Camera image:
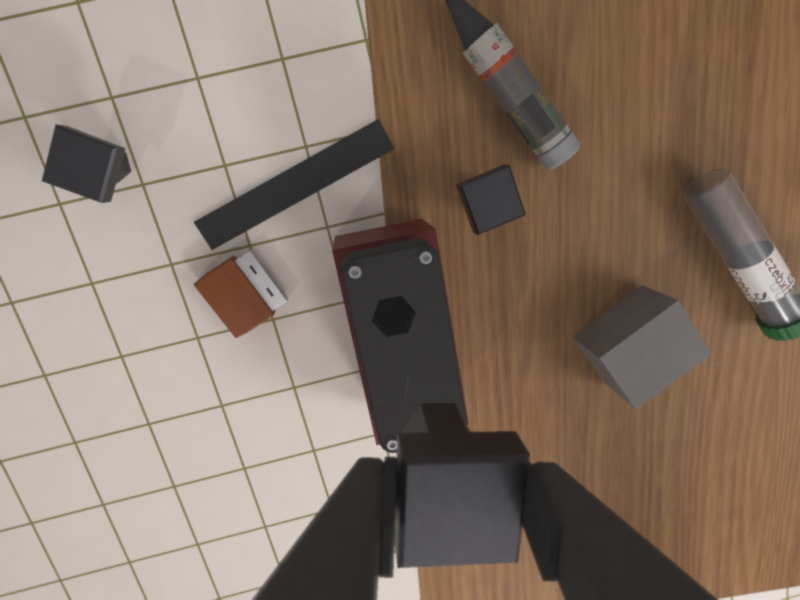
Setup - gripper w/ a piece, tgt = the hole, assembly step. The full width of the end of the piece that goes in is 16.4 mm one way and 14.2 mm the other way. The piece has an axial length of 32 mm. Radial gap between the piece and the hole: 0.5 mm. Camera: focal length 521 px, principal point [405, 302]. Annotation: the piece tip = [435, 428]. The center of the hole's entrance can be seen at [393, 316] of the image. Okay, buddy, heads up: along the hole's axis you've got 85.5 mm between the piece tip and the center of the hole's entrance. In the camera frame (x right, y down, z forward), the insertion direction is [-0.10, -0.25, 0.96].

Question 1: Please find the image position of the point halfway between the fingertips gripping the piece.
[455, 480]

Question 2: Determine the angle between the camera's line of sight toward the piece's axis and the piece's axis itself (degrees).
30 degrees

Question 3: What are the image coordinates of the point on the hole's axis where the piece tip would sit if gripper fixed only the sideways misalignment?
[422, 417]

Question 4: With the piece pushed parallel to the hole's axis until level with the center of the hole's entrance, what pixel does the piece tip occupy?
[401, 323]

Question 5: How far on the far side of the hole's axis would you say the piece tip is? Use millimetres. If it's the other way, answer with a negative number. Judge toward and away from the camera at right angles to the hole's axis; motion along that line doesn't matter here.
3.7

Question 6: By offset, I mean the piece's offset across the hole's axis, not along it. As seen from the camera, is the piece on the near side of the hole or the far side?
far

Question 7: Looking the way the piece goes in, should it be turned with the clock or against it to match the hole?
Against it

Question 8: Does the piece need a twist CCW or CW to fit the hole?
It needs a 13° twist CCW.

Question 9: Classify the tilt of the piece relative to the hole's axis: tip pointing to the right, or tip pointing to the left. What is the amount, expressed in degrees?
0 degrees

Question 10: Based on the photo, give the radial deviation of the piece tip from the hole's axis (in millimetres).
4.3 mm
